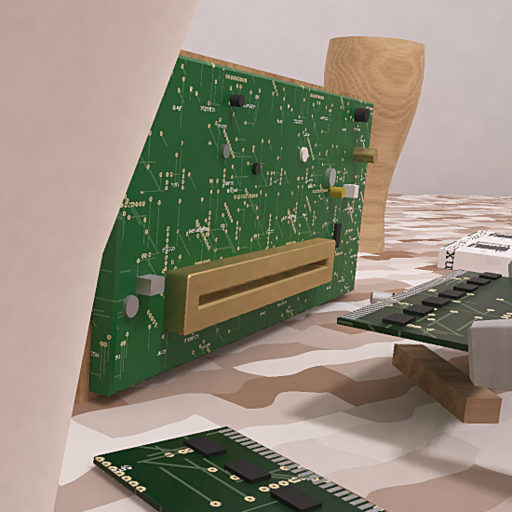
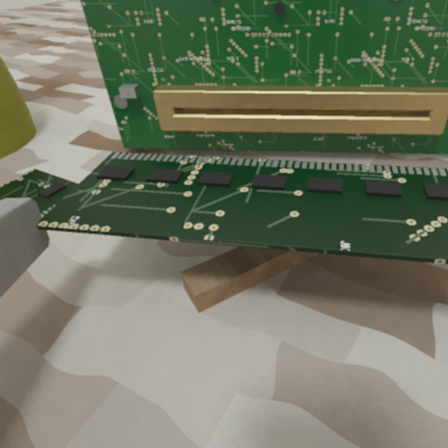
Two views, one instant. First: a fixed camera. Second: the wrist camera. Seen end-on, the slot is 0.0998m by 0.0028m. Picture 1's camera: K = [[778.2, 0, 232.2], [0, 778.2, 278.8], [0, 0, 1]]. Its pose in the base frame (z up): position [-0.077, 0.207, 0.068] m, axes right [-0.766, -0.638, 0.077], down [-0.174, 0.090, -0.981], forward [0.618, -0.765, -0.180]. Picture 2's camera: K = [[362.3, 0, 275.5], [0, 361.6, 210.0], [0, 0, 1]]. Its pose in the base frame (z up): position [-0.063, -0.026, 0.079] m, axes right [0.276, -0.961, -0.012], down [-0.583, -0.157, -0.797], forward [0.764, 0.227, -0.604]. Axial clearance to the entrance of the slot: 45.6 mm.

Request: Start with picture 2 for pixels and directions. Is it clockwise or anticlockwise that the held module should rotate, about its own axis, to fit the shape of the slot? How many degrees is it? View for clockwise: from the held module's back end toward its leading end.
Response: Clockwise, 1 degree
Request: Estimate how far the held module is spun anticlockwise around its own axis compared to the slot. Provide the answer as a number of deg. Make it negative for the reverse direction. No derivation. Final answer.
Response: 1
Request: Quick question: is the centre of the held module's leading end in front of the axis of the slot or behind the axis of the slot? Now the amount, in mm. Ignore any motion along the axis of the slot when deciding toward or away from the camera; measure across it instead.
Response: In front, 3.7 mm
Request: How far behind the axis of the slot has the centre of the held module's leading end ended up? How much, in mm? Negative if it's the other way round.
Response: -3.7
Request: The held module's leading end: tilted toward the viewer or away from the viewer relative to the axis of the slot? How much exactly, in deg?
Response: 0 degrees
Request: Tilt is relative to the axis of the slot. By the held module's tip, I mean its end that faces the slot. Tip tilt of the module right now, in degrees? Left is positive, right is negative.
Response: -5°
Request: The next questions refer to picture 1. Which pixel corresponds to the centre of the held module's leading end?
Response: (408, 291)
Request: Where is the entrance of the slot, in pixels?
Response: (274, 279)
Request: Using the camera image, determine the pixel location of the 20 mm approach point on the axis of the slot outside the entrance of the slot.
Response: (332, 288)
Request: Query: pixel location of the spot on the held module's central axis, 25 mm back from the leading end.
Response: (494, 307)
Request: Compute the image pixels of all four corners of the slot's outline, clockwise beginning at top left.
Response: (202, 296), (326, 259), (326, 266), (202, 306)
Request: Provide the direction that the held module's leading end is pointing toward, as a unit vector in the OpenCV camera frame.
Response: [-0.84, -0.16, 0.52]
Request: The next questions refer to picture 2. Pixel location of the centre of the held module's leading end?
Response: (274, 162)
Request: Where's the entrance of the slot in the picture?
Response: (299, 113)
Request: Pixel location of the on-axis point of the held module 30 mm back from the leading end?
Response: (253, 229)
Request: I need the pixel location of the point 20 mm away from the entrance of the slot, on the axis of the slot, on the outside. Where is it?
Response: (298, 135)
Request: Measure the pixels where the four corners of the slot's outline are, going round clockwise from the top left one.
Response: (176, 108), (427, 111), (425, 118), (177, 115)
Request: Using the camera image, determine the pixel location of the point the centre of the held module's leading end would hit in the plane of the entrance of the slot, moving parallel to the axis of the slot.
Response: (282, 103)
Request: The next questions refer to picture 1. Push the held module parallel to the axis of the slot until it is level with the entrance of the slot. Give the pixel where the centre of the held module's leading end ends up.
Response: (267, 269)
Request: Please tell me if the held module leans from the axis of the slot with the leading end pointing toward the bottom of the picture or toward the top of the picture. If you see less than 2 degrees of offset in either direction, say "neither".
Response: neither
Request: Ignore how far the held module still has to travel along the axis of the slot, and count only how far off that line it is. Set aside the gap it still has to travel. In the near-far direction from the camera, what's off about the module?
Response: It's too near the camera.
